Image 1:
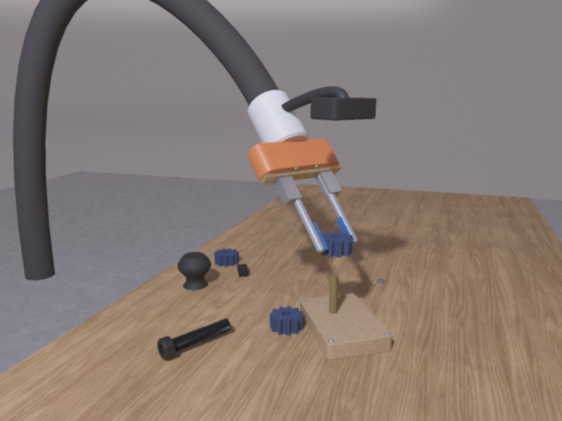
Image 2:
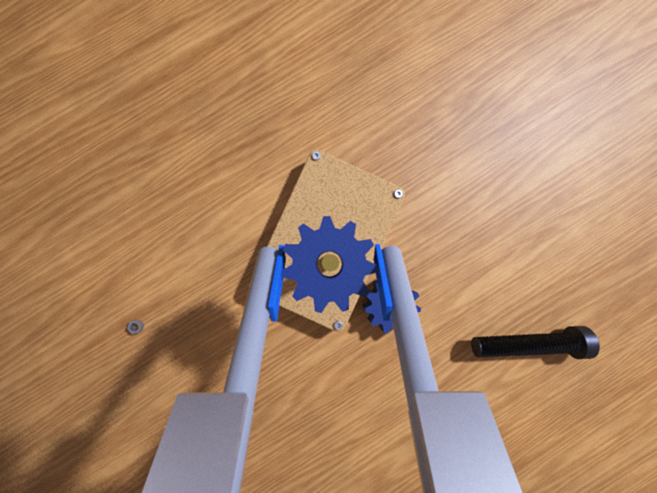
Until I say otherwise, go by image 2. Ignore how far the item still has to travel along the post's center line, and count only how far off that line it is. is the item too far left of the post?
yes

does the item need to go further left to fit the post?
no
